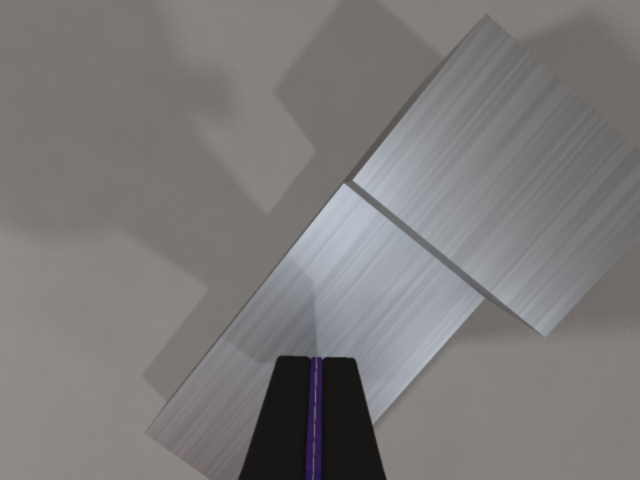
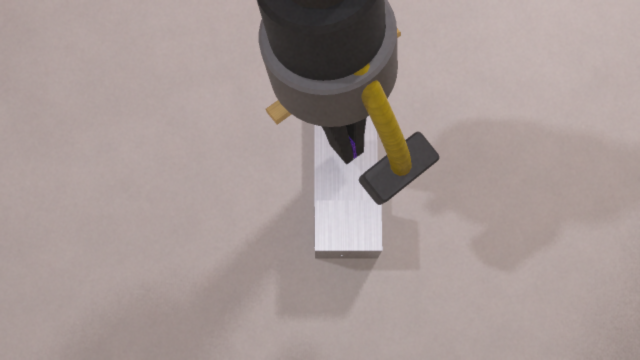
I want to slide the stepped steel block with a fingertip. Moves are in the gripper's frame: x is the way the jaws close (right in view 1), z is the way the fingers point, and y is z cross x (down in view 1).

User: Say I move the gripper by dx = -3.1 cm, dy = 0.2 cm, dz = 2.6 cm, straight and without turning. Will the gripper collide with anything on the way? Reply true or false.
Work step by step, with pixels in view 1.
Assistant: Path of the gripper's tip: [315, 398] to [215, 341]
Height above the table: 3.6 cm to 1.0 cm
After 2.8 cm, a finger hits the stepped steel block at [242, 389].
Answer: true

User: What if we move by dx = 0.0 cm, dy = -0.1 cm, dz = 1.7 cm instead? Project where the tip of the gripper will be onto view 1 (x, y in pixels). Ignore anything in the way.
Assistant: [316, 352]

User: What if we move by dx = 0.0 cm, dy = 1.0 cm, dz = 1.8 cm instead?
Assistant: [315, 384]
